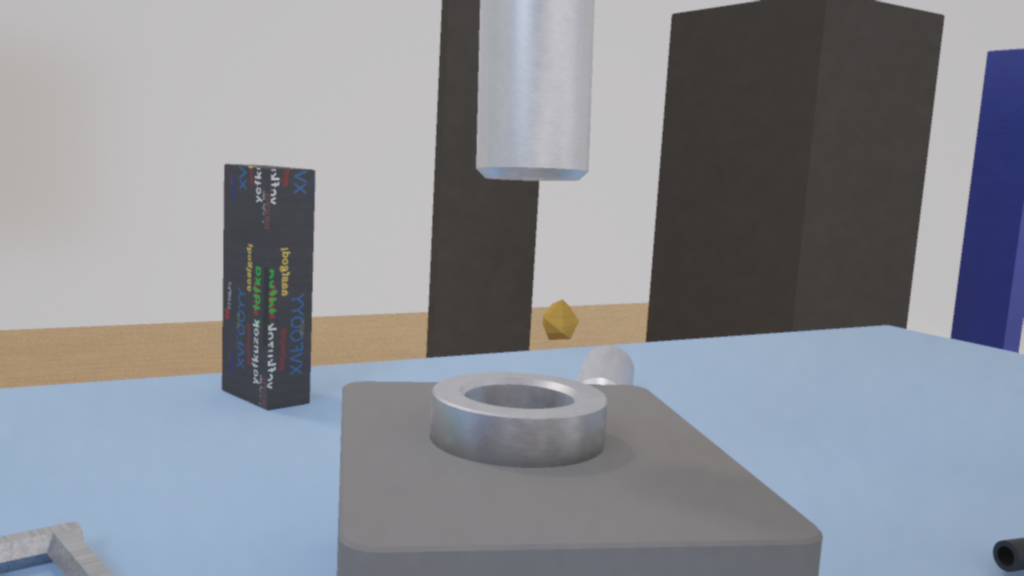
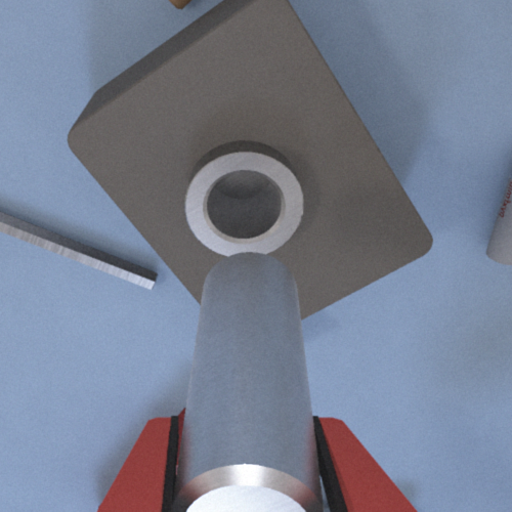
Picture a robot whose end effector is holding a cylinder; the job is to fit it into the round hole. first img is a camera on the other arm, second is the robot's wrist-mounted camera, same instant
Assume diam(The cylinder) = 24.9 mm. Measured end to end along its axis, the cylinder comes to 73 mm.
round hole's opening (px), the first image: (520, 392)
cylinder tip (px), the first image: (532, 179)
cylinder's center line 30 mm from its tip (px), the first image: (536, 40)
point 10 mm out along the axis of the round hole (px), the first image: (522, 349)
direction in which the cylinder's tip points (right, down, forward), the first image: [-0.03, 1.00, 0.09]
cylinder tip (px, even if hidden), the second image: (250, 289)
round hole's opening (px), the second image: (244, 208)
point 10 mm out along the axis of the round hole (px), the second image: (245, 221)
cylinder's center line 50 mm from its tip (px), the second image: (248, 427)
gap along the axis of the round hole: 49 mm
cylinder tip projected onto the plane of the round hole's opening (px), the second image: (243, 208)
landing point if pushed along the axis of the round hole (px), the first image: (519, 392)
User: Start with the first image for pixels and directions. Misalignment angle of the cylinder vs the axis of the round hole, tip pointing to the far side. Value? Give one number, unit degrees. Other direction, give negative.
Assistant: -3
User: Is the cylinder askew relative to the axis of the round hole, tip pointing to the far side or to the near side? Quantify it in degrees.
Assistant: near side, 3°
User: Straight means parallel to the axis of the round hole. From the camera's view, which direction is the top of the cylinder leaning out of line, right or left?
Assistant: Left
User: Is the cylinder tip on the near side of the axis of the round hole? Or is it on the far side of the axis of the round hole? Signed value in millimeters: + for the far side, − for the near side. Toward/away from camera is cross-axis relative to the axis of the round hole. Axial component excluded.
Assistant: 0
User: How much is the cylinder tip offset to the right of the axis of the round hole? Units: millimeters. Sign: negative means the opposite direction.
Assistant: 0
